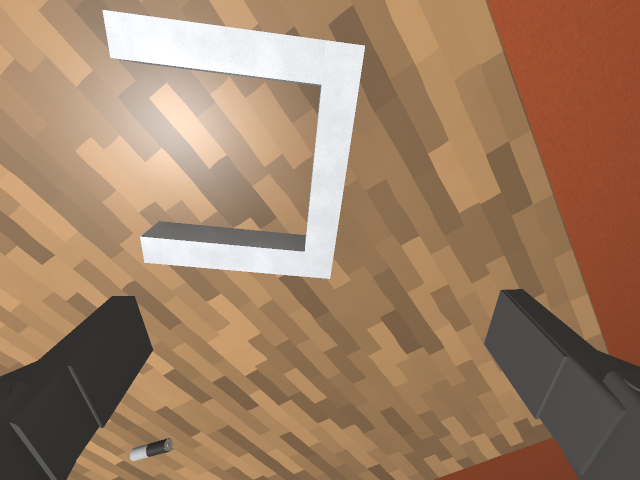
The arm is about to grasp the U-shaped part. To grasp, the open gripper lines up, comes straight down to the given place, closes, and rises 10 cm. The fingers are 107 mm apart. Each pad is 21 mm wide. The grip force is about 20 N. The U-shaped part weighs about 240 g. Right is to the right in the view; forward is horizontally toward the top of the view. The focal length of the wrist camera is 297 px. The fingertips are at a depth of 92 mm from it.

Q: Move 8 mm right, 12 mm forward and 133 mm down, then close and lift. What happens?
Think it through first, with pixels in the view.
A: Open fingertips: [251, 178] and [405, 176]
Their height above the table: 23 mm
Way in: clear.
The fingers overlap it by 7 mm from their tips.
Width at the pads: 24 mm
Once gripped, the pads press on it head-on.
Weight: about 240 g
Center of mass: [267, 168], 44 mm horizontally from the middle of where it's gripped
The pads can hold that.
Answer: It's held firmly, and lifts cleanly.
